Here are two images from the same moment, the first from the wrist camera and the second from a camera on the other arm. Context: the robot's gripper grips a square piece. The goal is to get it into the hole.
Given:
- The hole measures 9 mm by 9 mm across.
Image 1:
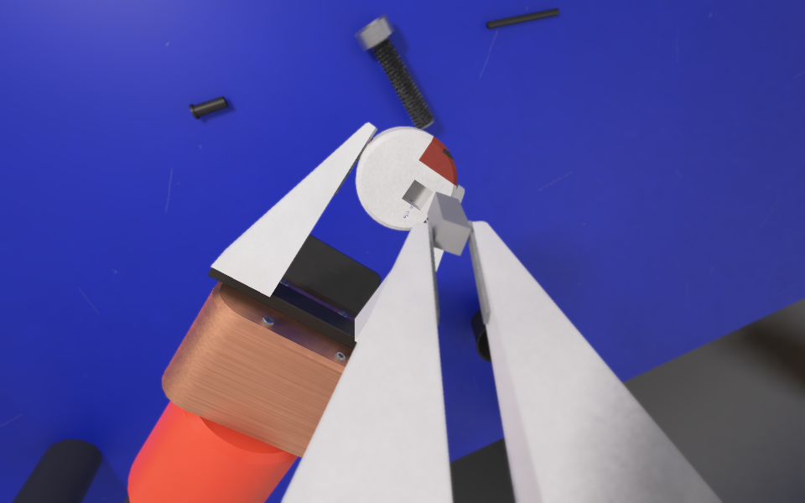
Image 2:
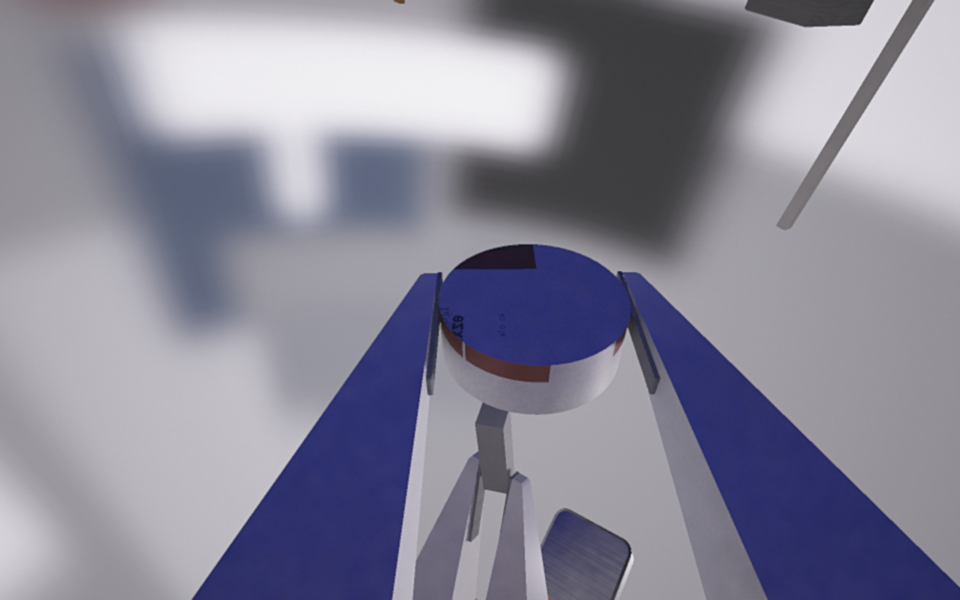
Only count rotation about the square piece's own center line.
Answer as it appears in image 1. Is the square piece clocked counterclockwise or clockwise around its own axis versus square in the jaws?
Clockwise
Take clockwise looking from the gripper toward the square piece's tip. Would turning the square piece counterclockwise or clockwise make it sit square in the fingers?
Counterclockwise
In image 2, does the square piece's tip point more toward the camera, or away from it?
Toward
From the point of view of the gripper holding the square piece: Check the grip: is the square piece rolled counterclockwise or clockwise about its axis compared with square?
Clockwise
